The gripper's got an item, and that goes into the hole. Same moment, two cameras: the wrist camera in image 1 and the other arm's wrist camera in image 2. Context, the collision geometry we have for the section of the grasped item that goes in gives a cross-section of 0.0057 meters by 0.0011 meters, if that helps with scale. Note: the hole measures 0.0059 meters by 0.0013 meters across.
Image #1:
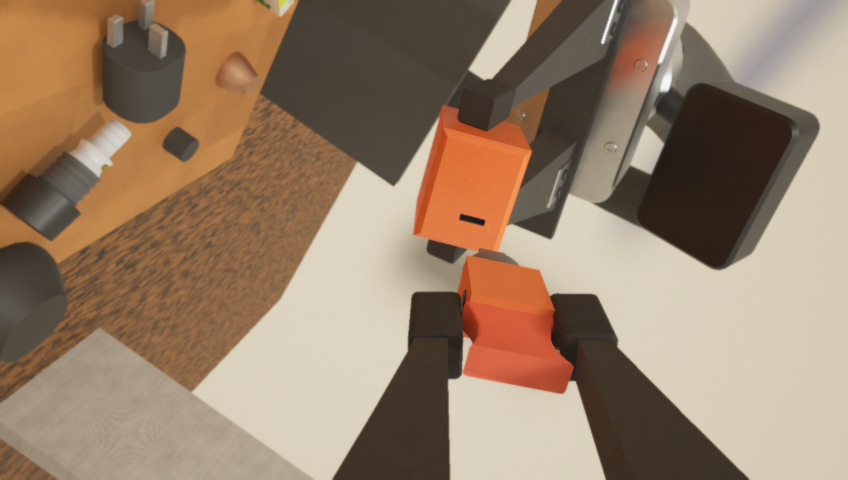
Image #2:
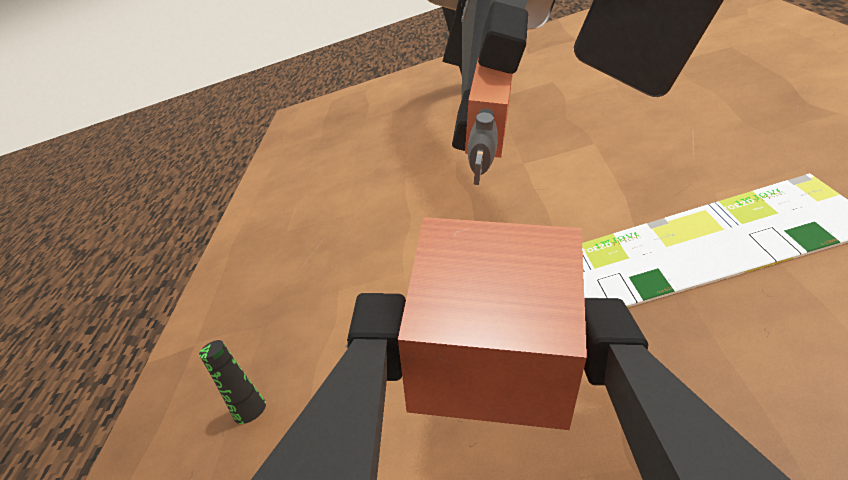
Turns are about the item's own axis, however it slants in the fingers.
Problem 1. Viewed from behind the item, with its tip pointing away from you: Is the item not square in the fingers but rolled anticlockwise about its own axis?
no
